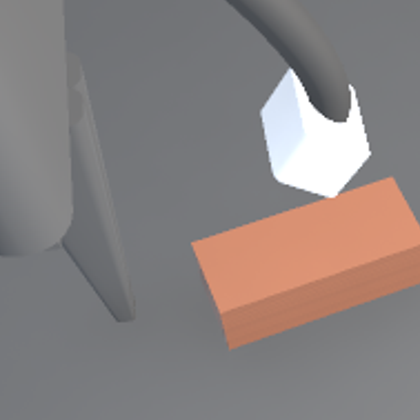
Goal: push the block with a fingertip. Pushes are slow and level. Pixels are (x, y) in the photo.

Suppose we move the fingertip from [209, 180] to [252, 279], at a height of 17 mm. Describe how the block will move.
It slides, and turns counterclockwise by about 25° (seen from above).
